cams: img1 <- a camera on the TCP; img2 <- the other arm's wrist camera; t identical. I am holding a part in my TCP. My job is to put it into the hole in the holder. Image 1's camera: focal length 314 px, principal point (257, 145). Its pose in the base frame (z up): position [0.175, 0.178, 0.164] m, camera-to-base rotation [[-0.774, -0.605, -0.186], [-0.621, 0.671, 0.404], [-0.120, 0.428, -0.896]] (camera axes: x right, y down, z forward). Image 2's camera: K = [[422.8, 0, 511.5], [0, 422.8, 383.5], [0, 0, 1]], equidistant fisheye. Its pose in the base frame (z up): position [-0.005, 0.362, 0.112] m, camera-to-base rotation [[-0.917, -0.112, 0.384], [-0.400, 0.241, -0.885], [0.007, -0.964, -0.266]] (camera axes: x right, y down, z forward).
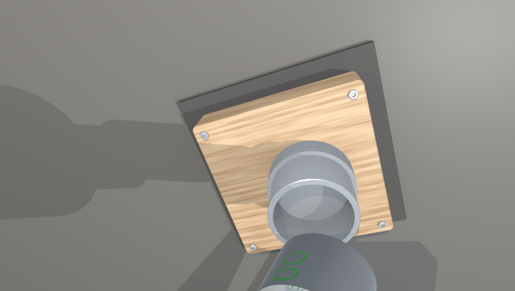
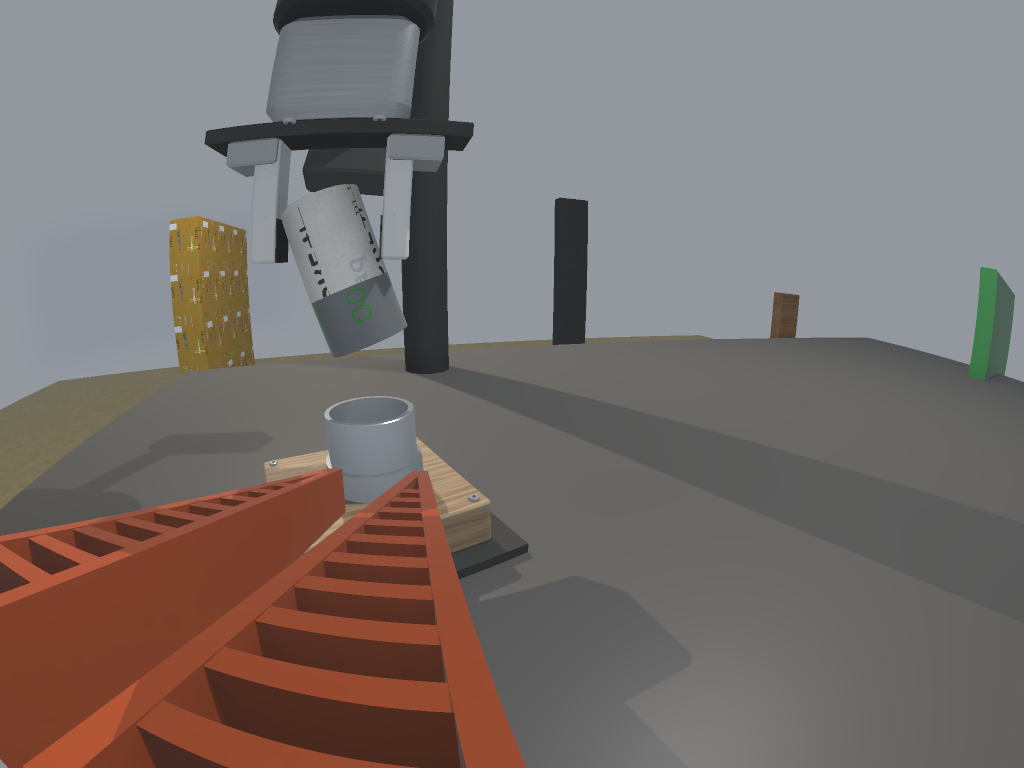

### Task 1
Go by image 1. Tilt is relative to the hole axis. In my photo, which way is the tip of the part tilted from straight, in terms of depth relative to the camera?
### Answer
Away from the camera

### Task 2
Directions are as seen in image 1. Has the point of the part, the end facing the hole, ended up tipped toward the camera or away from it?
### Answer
Away from it

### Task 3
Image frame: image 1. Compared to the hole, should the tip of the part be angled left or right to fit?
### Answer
Left.

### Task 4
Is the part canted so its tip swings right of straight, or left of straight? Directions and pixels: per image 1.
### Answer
Right

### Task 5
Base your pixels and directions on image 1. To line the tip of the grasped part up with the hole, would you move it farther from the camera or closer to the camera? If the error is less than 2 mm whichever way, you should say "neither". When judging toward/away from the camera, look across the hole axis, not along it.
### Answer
neither
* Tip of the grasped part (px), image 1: (325, 273)
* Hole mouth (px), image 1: (313, 218)
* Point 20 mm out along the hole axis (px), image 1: (315, 253)
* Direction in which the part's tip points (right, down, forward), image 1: [0.43, -0.37, 0.82]
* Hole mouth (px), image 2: (368, 409)
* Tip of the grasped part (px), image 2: (370, 341)
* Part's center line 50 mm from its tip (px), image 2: (327, 225)
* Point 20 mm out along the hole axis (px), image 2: (364, 362)
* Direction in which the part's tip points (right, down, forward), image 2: [0.31, 0.90, 0.32]
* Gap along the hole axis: 28.6 mm
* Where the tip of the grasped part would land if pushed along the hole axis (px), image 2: (375, 408)
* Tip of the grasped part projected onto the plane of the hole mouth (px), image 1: (320, 219)
